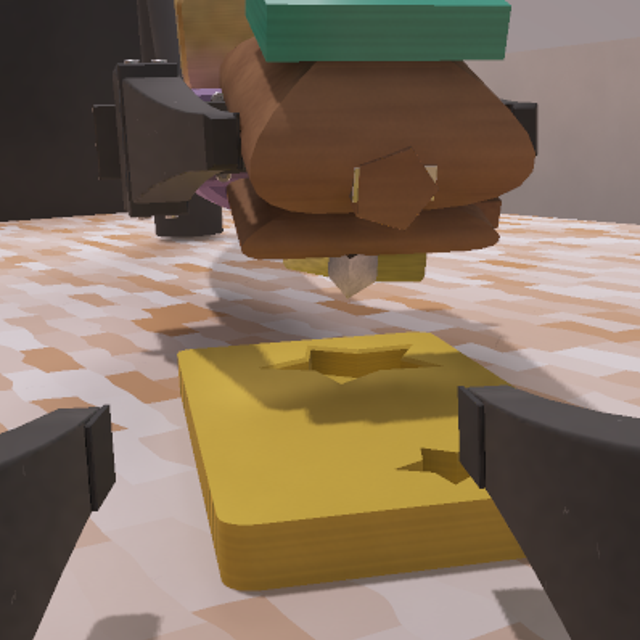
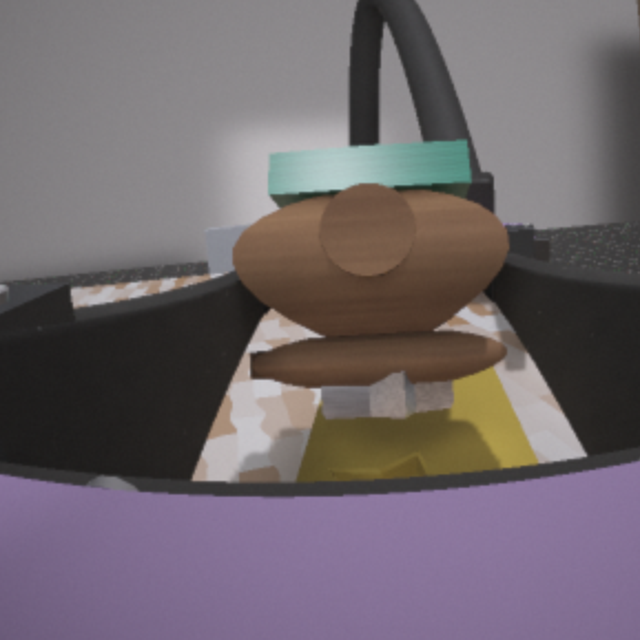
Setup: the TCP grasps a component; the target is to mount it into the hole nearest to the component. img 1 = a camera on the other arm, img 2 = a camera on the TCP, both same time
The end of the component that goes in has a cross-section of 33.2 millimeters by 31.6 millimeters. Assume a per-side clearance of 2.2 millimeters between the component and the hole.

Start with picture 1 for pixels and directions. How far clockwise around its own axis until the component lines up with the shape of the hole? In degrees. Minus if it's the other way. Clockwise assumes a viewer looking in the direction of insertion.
0
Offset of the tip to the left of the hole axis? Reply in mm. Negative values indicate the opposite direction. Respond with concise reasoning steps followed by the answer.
Tip at [355, 265], hole at [352, 360]
Gap along the axis ≈ 23.6 mm
Pushed straight in, it lands at [358, 362]
Its miss has a component of 6.4 px right
Scale that way ≈ 4.1 px/mm
Offset = 6.4 / 4.1 = 1.6 mm
So: -1.6
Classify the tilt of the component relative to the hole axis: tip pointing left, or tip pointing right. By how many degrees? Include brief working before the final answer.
Tip at [355, 265]
50 mm back along its center line: [369, 53]
If it were straight, that would be at [347, 44]
The difference has a component of 20.2 px right
At about 4.58 px/mm, that's 20.2 / 4.58 = 4.4 mm
Its upper end leans asin(4.4 / 50) = 5° that way, so its tip points left
So: Left, 5 degrees
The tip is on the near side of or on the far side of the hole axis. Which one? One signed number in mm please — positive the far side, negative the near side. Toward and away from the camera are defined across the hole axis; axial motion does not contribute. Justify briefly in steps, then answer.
Picture 1: tip at [355, 265], hole at [352, 360]
Picture 2: tip at [384, 412], hole at [394, 493]
Let g be the gap along the axis, d the offset away from picture 1's camera, and s the offset to the right in picture 1
s ≈ 1.5 mm
In picture 1 it looks 22.6 mm out along the axis: 0.98 g + 0.22 d = 22.6
In picture 2 it looks 20.7 mm out along the axis: 0.82 g - 0.56 d + 0.14 s = 20.7
Solving: g = 23.5 mm, d = -2.1 mm
So: -2.1
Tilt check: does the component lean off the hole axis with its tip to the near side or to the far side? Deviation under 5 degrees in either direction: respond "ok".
Far side
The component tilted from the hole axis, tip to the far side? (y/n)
Yes
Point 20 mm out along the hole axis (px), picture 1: [349, 279]
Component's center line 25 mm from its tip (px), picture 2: [378, 314]
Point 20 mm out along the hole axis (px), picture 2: [389, 429]
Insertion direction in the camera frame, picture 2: [0.04, 0.99, 0.16]
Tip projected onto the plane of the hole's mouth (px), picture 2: [390, 488]
